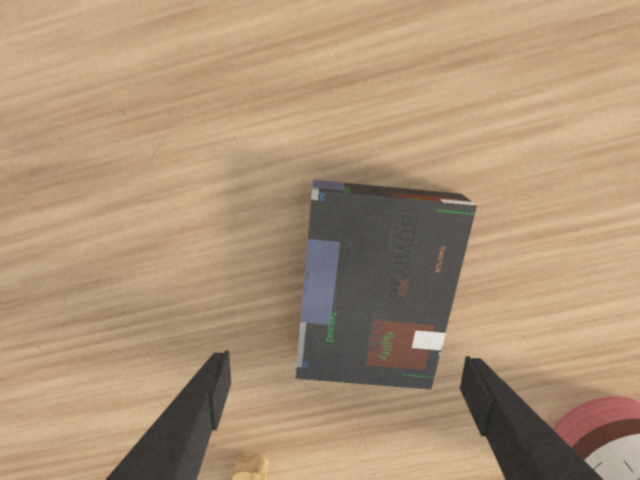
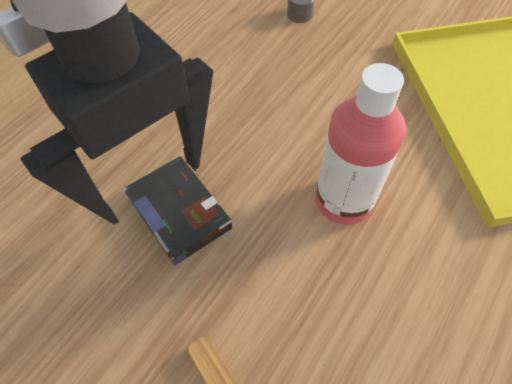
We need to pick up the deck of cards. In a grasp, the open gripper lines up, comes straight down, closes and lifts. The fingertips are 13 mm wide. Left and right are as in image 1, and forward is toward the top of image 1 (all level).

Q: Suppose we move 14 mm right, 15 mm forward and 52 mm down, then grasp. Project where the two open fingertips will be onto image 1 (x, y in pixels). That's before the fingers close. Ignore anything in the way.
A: (286, 261) and (460, 265)

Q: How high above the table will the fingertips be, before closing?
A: 9 mm

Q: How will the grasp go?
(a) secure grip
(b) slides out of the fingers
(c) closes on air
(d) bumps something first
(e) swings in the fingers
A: a
